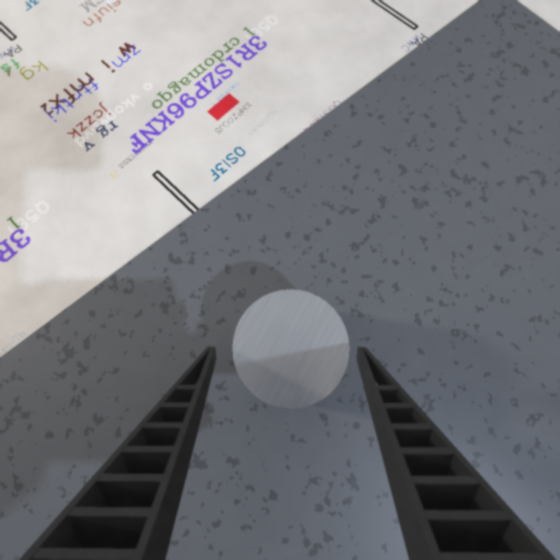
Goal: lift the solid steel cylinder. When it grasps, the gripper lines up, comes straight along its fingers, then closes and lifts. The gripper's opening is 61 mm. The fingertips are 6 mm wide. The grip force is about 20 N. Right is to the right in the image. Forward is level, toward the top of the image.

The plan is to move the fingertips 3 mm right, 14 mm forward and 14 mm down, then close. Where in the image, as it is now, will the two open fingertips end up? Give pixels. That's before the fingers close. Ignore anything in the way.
(228, 324) and (354, 324)

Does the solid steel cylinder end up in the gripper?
Yes

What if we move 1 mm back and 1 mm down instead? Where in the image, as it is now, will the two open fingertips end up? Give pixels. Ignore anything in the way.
(216, 354) and (356, 354)

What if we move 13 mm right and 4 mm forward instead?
(246, 343) and (386, 344)

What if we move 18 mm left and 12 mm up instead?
(164, 351) and (317, 351)

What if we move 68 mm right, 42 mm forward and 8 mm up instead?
(371, 254) and (512, 253)

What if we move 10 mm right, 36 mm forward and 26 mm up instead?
(233, 254) and (392, 254)

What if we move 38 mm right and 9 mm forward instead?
(303, 332) and (443, 331)

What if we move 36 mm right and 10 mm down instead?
(298, 353) and (432, 353)
